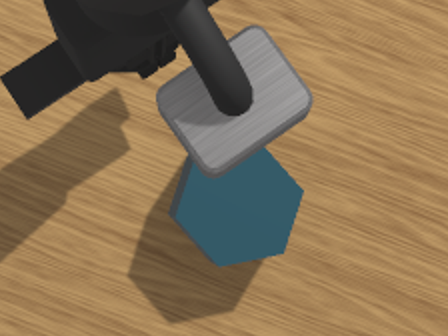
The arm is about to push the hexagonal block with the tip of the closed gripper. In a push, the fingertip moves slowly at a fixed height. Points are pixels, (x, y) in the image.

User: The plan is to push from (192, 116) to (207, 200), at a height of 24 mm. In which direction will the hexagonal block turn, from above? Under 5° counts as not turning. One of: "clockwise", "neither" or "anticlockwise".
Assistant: anticlockwise
